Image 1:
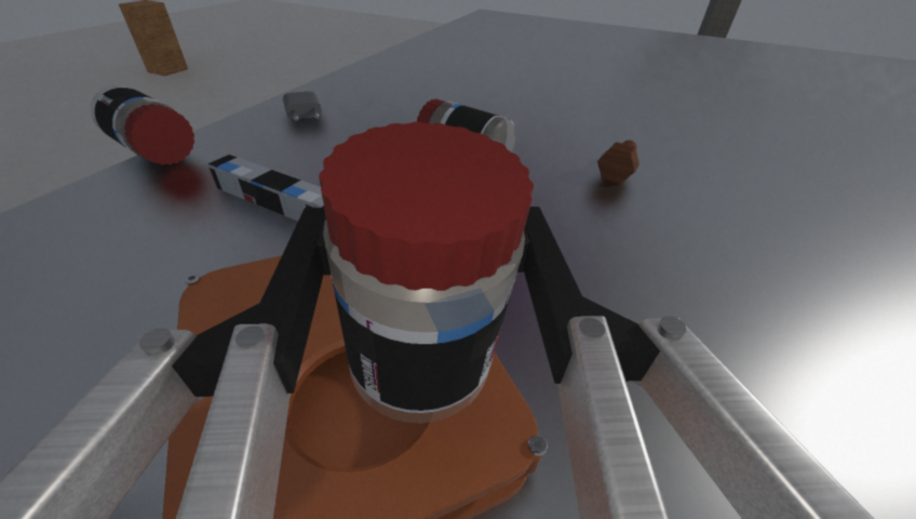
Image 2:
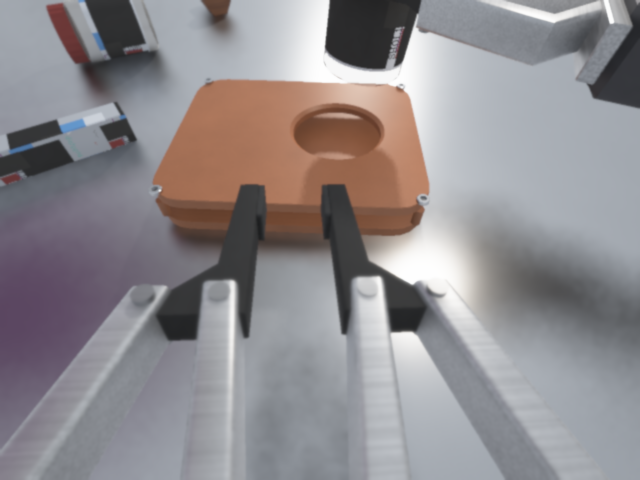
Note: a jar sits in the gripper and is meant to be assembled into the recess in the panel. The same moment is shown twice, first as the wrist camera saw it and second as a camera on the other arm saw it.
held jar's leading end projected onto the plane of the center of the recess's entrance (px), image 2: (356, 111)
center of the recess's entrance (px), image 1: (360, 394)
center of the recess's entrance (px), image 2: (337, 128)

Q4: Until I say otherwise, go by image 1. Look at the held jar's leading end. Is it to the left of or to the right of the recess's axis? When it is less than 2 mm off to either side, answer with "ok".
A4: right

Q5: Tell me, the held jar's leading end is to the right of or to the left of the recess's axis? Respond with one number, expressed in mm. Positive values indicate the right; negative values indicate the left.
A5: +22.0
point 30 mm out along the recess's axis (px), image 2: (339, 80)

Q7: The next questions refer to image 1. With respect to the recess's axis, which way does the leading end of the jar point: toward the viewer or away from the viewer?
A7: away
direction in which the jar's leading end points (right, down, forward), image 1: [-0.09, 0.68, 0.73]
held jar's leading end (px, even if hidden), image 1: (420, 358)
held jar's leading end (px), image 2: (361, 68)
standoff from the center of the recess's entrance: 27.4 mm
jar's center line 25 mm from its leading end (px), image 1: (422, 311)
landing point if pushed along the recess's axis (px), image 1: (421, 403)

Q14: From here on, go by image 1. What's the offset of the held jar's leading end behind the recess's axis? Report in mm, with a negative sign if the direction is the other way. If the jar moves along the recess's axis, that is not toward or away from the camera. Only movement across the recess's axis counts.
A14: -8.4

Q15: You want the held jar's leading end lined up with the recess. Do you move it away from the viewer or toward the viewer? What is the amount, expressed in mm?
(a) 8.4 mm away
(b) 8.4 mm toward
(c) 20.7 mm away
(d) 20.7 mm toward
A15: a
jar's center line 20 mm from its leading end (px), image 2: (368, 30)
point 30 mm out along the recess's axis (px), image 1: (350, 344)

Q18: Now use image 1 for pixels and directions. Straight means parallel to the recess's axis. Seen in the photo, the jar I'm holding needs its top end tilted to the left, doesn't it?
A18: Yes

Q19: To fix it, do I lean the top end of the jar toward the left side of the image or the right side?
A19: Left side
